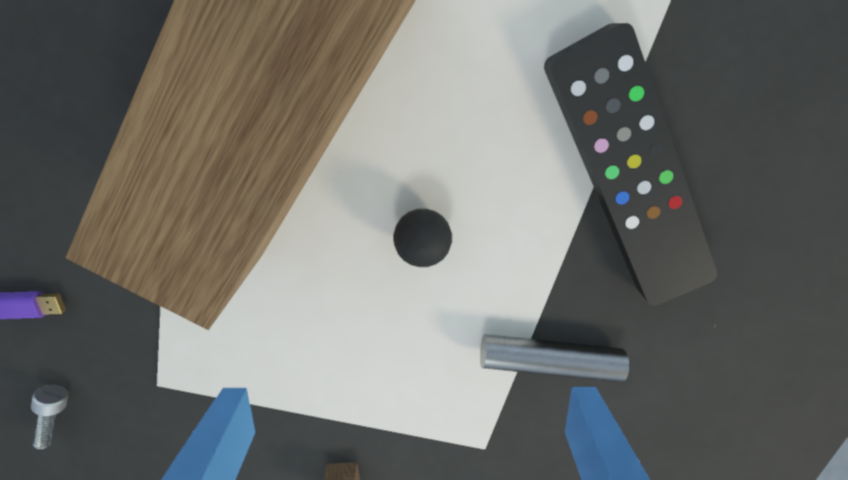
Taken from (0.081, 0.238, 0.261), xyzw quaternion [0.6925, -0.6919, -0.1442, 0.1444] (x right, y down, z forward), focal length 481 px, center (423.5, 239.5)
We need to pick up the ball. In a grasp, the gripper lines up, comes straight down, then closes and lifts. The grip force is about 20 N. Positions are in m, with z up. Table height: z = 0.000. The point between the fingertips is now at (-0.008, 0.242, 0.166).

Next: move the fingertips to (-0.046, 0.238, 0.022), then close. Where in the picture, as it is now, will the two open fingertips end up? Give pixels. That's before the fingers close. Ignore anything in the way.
(352, 276) and (497, 276)

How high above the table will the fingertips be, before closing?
0.022 m

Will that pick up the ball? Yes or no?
No

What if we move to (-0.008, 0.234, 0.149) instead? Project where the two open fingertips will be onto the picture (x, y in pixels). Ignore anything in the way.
(296, 368) and (577, 367)

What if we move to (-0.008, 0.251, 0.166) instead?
(213, 410) and (530, 410)
